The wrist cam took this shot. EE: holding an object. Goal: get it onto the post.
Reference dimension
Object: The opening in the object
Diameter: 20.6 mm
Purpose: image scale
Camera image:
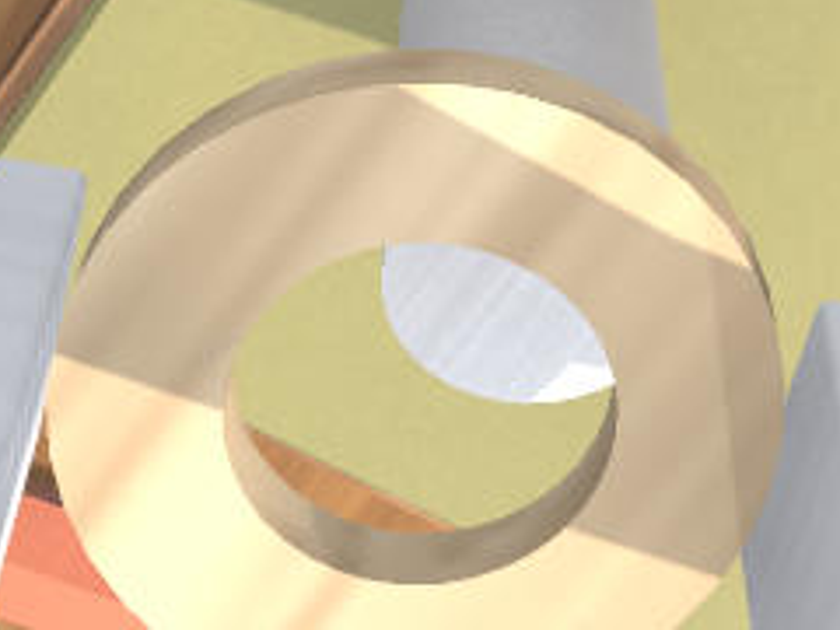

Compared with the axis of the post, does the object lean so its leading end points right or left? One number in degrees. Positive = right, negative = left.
1
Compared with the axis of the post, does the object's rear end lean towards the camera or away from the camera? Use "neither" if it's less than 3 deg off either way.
Towards
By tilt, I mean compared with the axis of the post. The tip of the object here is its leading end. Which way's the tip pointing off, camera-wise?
Away from the camera.
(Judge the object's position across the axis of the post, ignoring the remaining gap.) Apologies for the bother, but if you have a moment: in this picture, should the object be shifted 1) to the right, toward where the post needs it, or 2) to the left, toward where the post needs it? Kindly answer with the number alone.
1
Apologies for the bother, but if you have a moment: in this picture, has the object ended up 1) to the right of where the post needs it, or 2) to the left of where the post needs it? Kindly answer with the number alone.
2
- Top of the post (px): (535, 279)
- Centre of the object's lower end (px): (425, 371)
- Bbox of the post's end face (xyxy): [381, 150, 687, 402]
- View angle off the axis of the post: 36 deg
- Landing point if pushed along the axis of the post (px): (429, 271)
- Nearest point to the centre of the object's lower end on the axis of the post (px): (538, 379)
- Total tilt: 6 deg
